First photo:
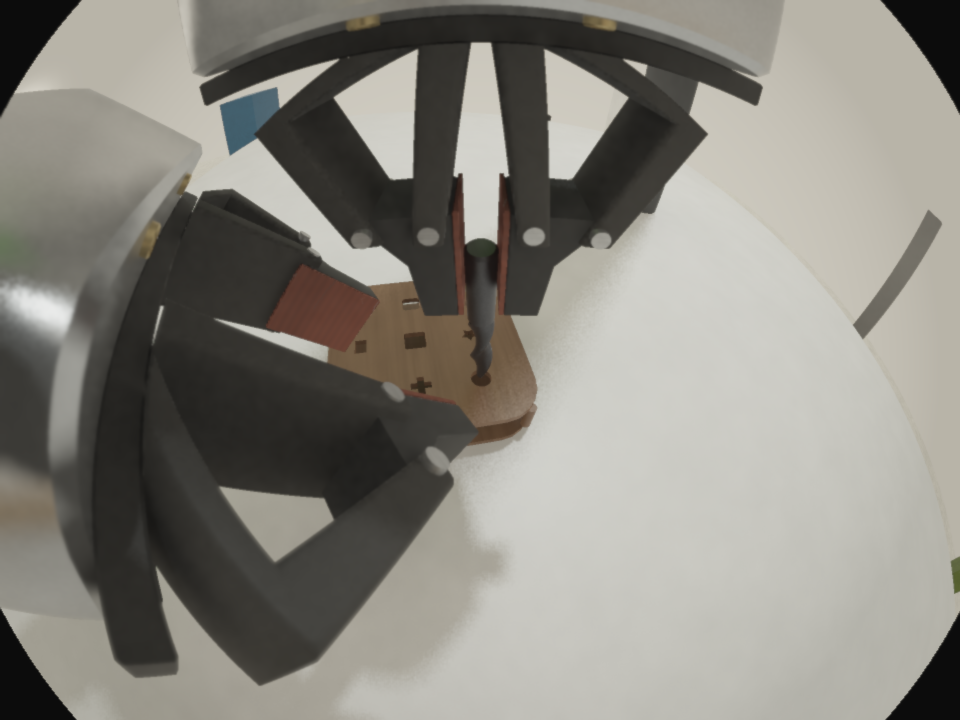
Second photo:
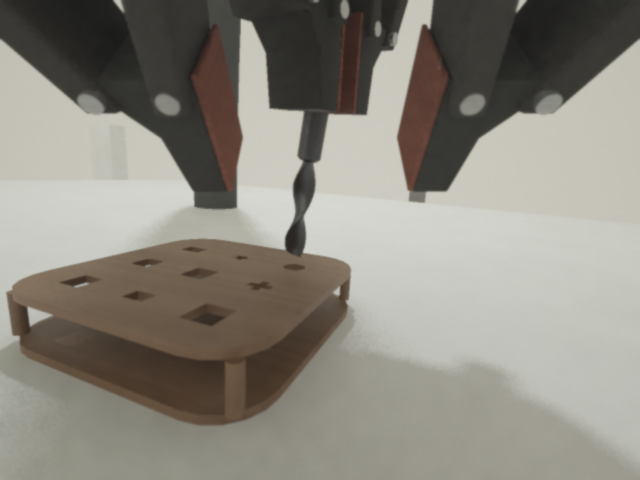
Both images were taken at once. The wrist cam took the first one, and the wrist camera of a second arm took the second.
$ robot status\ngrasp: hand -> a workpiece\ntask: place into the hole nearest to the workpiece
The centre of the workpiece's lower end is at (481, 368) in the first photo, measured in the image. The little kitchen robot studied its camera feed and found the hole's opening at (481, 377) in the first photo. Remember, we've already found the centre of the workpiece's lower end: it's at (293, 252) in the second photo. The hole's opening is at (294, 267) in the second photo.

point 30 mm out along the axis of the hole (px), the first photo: (487, 333)
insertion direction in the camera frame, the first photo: [-0.09, 0.62, 0.78]
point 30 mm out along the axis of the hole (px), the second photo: (296, 199)
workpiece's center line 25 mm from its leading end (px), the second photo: (302, 198)
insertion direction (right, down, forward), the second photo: [-0.06, 0.98, 0.21]
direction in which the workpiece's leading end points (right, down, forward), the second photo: [-0.18, 0.90, 0.39]
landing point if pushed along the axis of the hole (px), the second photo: (292, 267)
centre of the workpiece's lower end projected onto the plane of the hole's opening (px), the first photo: (479, 377)

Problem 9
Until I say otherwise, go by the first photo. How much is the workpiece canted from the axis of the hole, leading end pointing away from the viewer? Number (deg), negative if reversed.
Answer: 12.8

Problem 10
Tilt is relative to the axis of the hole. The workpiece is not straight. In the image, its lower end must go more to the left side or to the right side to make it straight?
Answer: left

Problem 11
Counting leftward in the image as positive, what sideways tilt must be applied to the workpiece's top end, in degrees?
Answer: -3.6°
